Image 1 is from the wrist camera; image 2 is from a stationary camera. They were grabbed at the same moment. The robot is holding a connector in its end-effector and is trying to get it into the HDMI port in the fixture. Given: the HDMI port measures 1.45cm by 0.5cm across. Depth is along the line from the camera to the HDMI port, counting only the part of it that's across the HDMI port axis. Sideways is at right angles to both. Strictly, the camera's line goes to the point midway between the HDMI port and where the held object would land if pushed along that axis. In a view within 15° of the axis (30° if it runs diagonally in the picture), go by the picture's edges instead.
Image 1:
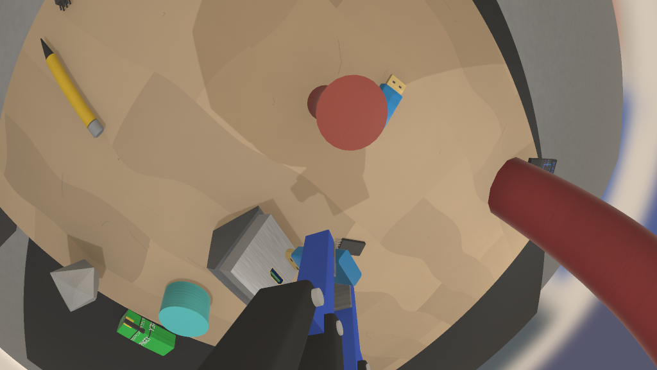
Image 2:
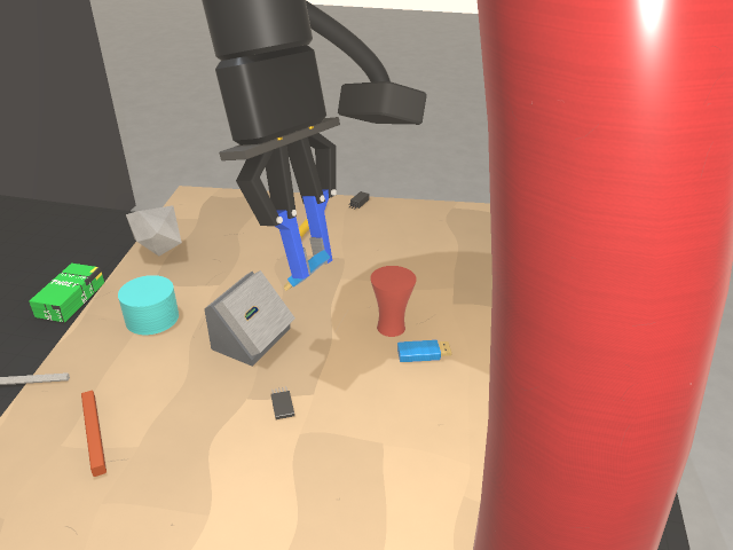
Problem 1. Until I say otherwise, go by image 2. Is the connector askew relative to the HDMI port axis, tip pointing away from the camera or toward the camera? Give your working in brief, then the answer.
Tip at [289, 285]
30 mm back along its center line: [312, 265]
If it were straight, that would be at [313, 273]
The difference has a component of 3.3 px away from the camera
At about 0.97 px/mm, that's 3.3 / 0.97 = 3.4 mm
Its tail end leans asin(3.4 / 30) = 7° that way, so its tip points toward the camera
Answer: toward
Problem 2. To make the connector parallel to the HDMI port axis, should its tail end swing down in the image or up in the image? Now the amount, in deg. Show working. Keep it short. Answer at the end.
Tip at [289, 285]
30 mm back along its center line: [312, 265]
If it were straight, that would be at [313, 273]
The difference has a component of 8.0 px up in the image
At about 1.36 px/mm, that's 8.0 / 1.36 = 5.9 mm
Its tail end leans asin(5.9 / 30) = 11° that way, so its tip points down in the image
Answer: down, 11 degrees
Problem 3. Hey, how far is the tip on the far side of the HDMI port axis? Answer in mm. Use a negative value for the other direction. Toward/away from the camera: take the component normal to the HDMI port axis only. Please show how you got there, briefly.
Image 2: tip at [289, 285], HDMI port at [251, 312]
Image 1: tip at [292, 260], HDMI port at [276, 276]
Let g be the gap along the axis, d the offset away from image 2's camera, and s the offset downward in image 2
s ≈ -5.8 mm
In image 2 it looks 34.4 mm out along the axis: 0.62 g + 0.79 d + 0.01 s = 34.4
In image 1 it looks 7.4 mm out along the axis: 0.73 g - 0.5 d + 0.46 s = 7.4
Solving: g = 28.4 mm, d = 21.3 mm
Answer: 21.3
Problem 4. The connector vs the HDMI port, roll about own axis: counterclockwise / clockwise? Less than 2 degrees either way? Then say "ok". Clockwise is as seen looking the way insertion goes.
clockwise
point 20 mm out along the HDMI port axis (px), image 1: [299, 280]
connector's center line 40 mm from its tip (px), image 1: [348, 268]
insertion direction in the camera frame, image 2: [-0.68, 0.31, 0.66]
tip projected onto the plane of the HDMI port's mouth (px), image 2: [267, 296]
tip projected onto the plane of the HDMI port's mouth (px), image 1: [257, 257]
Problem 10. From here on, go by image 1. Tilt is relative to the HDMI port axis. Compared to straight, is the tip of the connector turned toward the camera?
No
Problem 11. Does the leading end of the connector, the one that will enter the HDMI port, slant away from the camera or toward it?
away
